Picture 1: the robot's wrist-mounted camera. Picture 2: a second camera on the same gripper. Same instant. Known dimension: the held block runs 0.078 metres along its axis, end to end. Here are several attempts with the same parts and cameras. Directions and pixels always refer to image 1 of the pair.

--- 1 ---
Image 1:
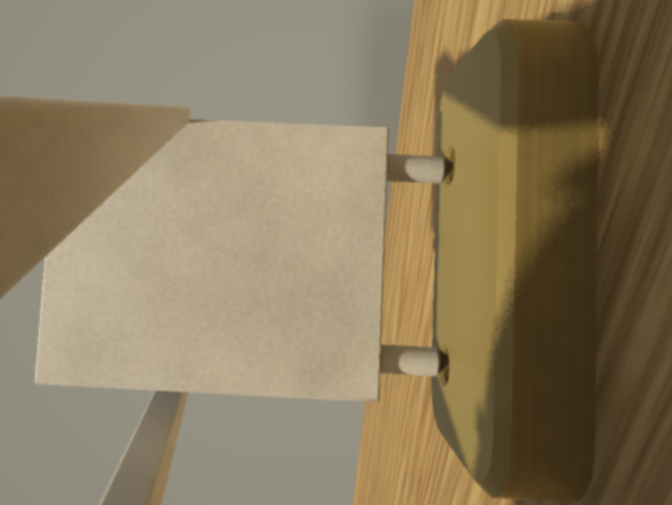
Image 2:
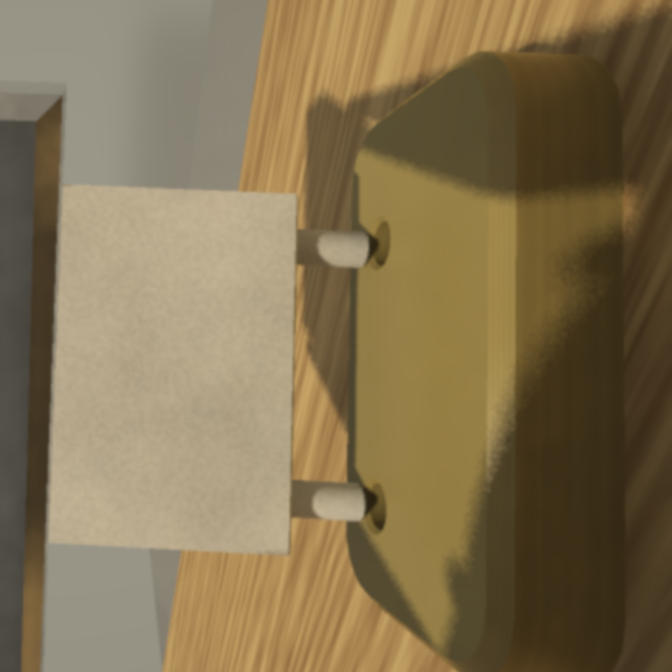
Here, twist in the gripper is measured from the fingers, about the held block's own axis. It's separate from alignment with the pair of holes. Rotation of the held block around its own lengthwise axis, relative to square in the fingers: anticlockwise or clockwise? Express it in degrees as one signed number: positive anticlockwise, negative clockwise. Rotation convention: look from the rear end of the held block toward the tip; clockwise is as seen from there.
24.0
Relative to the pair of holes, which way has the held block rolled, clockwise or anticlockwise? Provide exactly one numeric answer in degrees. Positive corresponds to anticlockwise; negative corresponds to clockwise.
0.4
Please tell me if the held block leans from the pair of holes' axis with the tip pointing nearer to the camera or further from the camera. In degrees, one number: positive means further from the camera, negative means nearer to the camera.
0.0
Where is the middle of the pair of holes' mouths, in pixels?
[446, 263]

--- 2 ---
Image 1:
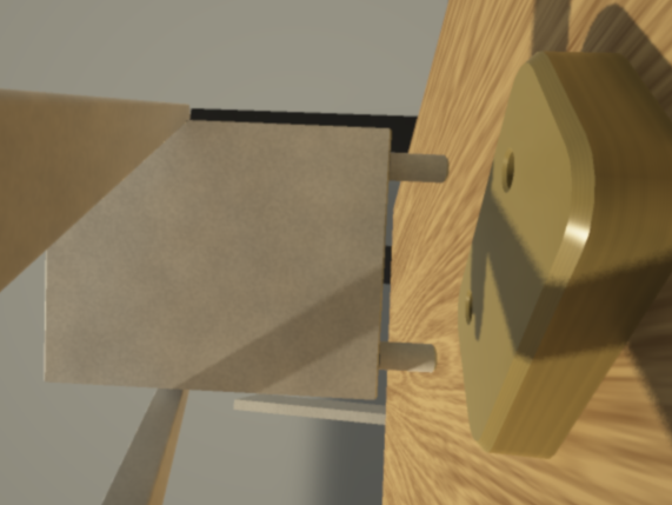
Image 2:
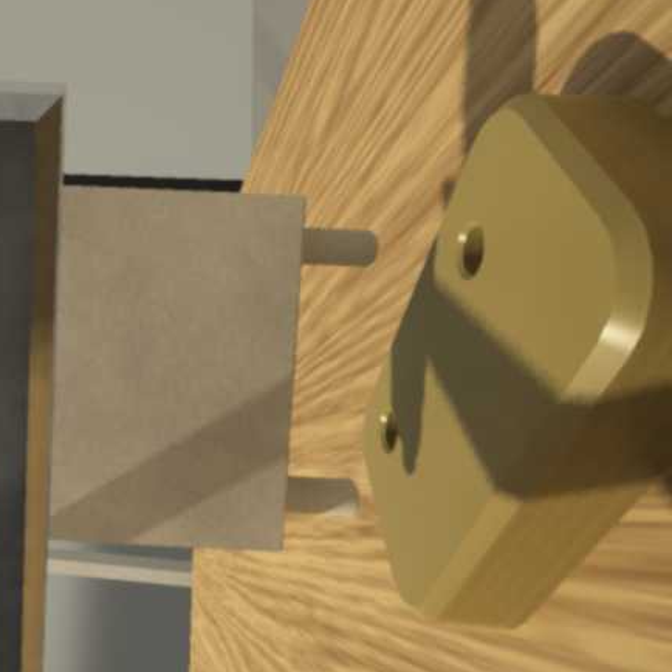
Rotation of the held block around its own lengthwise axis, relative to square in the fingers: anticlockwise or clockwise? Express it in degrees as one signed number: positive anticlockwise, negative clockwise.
16.1
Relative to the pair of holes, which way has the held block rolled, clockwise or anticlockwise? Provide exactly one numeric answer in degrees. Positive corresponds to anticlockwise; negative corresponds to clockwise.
38.3
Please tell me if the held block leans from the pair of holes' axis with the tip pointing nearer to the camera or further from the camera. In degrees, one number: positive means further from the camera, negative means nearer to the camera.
5.2
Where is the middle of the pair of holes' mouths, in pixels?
[486, 246]
